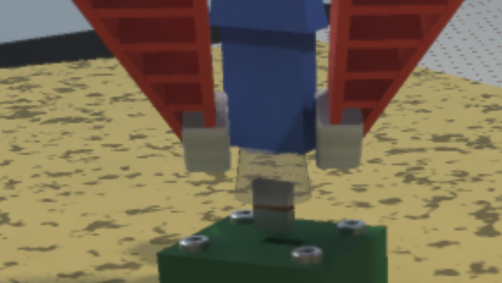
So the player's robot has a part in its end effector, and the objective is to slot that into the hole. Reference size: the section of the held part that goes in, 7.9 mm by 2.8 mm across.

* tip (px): (274, 230)
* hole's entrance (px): (283, 241)
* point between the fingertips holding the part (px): (272, 152)
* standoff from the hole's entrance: 1.4 mm
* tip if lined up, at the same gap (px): (283, 234)
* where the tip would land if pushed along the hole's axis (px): (274, 237)
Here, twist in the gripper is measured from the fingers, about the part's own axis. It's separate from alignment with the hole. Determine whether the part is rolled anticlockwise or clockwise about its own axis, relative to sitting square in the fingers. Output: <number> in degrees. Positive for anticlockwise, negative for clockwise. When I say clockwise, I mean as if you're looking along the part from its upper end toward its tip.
-29
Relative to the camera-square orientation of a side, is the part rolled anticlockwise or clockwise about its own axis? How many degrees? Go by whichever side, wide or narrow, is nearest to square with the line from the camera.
28° clockwise
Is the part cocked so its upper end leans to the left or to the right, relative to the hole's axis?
right
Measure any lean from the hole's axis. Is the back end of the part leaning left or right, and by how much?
Right, 2°
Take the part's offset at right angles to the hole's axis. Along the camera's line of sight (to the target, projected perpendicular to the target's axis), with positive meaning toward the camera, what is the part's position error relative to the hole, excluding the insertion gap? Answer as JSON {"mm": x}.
{"mm": -3.5}
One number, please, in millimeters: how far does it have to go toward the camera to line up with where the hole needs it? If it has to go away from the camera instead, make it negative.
+3.5 mm
